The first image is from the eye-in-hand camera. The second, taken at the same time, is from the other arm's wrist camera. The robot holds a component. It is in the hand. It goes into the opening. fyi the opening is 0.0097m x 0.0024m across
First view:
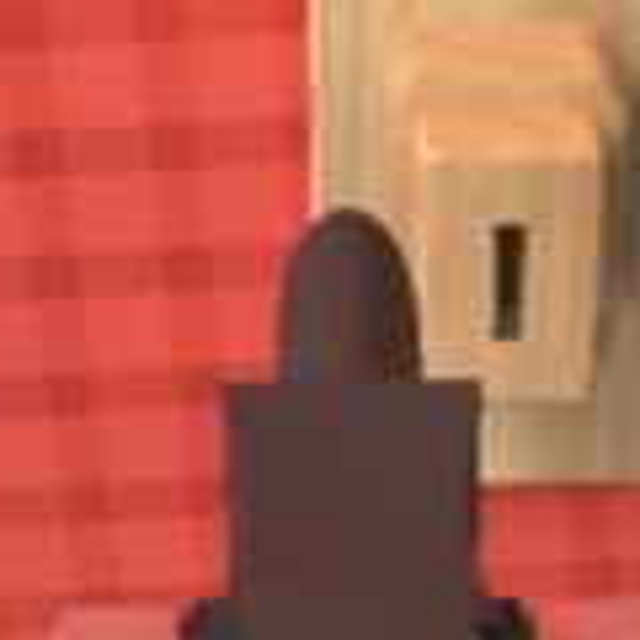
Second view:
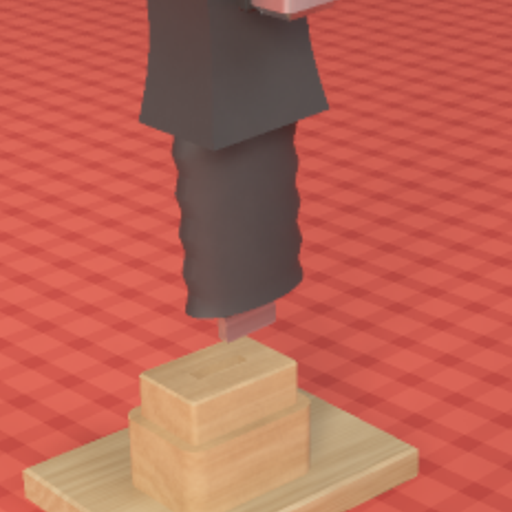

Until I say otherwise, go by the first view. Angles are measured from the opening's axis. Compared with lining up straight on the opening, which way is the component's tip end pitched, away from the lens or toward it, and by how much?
Away from the lens, 3.2°
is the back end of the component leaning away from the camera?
no
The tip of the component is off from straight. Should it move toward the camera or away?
toward
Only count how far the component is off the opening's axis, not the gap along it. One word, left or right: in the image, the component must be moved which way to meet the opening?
right
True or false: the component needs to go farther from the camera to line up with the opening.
True
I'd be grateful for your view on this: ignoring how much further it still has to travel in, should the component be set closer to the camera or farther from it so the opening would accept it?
farther
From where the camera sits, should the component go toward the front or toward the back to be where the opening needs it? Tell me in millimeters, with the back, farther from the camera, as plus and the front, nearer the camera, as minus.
+5.3 mm
